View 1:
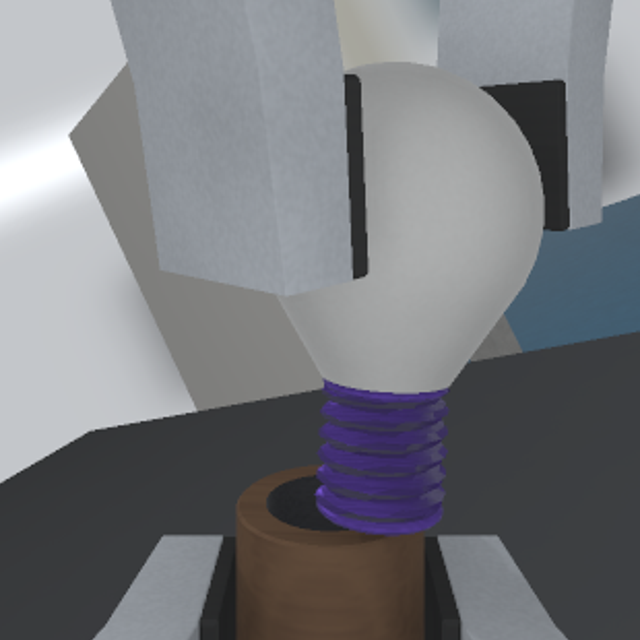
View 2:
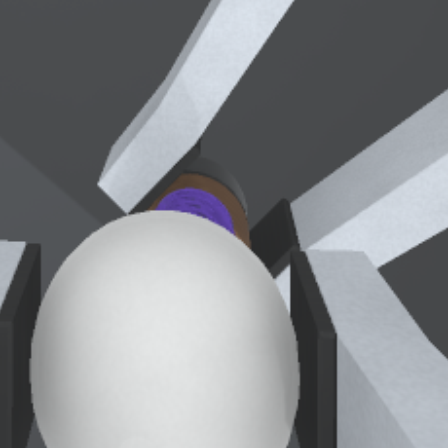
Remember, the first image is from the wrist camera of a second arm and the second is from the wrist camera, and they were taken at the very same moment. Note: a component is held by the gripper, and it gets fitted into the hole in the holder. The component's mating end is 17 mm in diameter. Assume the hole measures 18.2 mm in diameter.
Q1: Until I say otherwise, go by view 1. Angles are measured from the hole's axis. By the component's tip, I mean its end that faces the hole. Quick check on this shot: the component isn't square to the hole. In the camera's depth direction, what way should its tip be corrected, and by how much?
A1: Away from the camera, 3°
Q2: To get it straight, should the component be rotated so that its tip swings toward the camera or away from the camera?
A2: Away from the camera
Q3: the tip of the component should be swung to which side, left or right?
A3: right
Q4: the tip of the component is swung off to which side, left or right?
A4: left
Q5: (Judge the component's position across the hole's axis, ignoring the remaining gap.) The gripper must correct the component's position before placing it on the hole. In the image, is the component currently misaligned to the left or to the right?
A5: To the right
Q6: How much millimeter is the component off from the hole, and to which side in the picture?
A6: 7 mm to the right
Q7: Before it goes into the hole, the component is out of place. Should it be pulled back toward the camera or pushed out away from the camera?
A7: Pushed out
